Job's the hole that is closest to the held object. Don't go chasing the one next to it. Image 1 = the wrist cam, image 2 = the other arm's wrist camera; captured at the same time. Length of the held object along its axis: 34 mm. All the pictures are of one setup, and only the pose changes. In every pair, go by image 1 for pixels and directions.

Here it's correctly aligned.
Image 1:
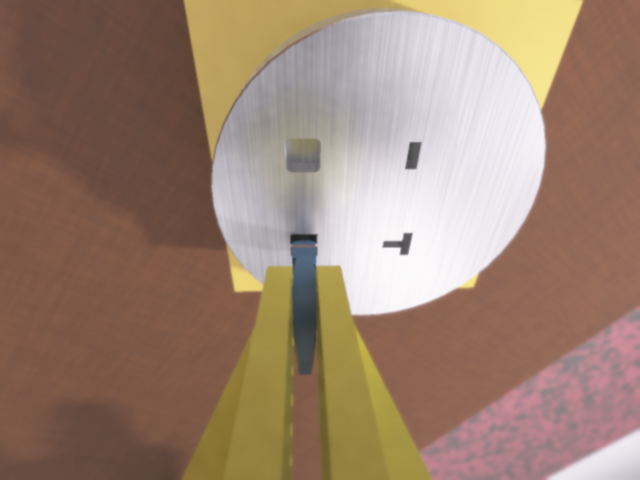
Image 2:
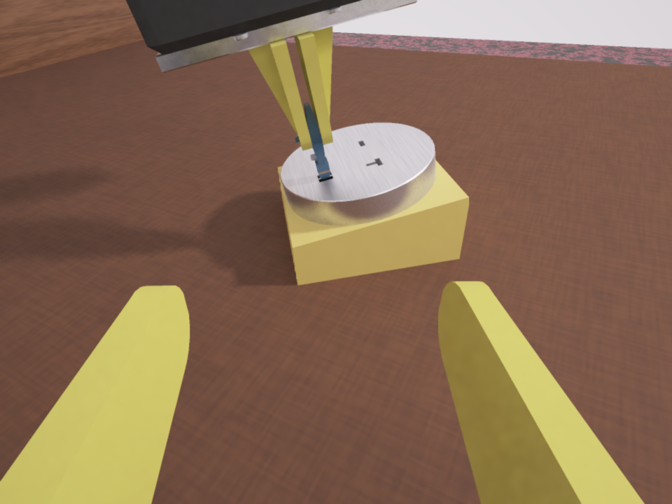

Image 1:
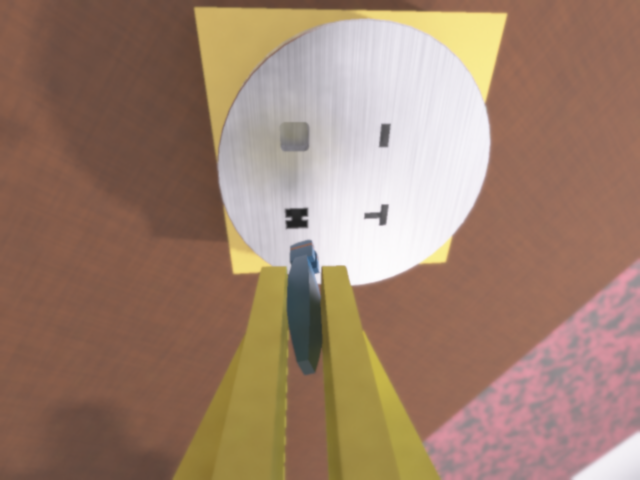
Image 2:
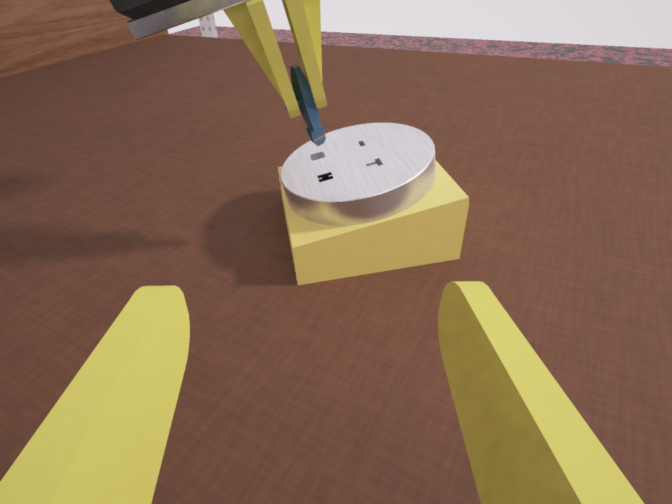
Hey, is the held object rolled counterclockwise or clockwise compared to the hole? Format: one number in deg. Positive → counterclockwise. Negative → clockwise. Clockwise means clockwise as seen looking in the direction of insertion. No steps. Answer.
17.8
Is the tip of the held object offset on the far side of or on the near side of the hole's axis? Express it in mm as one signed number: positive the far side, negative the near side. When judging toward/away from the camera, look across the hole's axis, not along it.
-0.8
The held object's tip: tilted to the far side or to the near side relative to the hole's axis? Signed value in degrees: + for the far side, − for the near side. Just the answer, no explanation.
-4.1
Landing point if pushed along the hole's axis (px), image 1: (300,215)
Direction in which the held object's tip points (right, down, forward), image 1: [-0.04, -0.59, 0.81]
